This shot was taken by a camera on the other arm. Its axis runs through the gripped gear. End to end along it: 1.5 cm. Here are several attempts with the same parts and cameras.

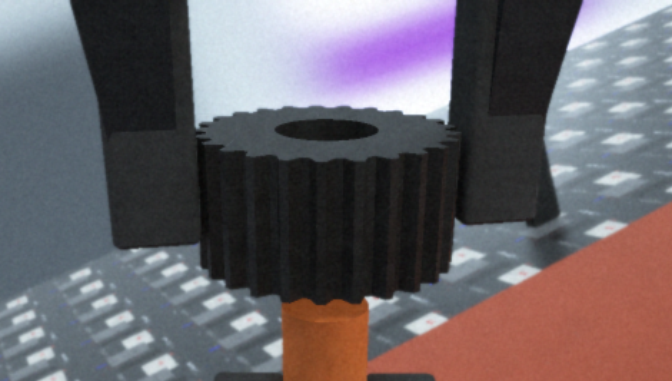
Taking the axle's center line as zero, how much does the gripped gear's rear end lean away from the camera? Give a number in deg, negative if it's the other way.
0.0
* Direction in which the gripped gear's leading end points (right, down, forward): [-0.01, 0.90, 0.44]

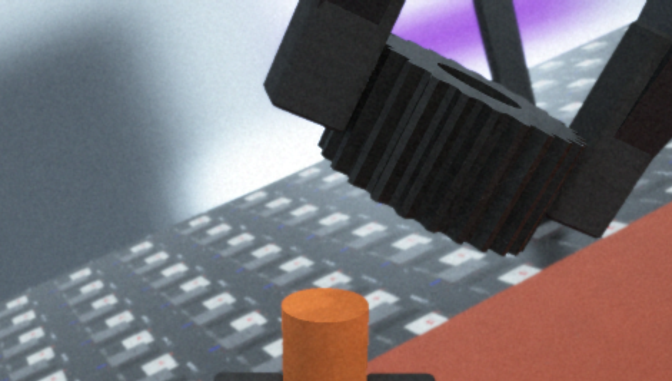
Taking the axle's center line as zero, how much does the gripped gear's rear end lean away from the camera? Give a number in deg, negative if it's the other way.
-0.2
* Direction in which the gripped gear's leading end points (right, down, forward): [-0.42, 0.80, 0.42]

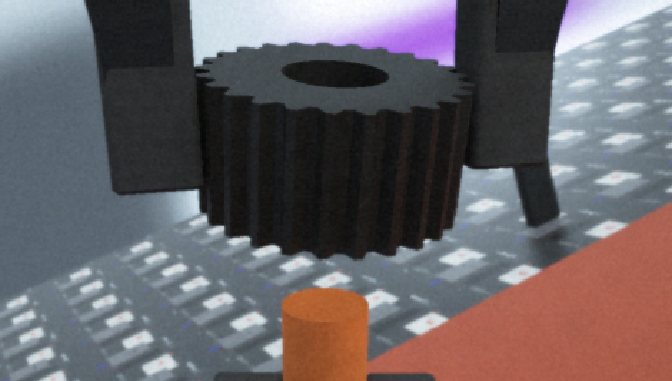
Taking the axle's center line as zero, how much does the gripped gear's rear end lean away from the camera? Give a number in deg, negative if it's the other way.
-5.6
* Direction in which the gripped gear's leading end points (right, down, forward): [-0.05, 0.85, 0.52]

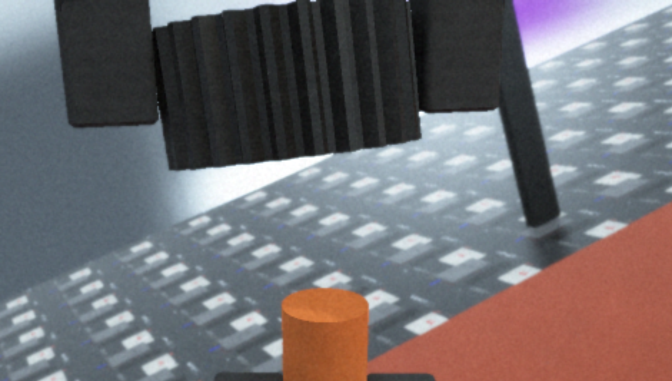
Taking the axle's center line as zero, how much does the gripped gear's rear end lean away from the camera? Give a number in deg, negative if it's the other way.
10.7
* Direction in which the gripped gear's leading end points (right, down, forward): [0.12, 0.96, 0.26]
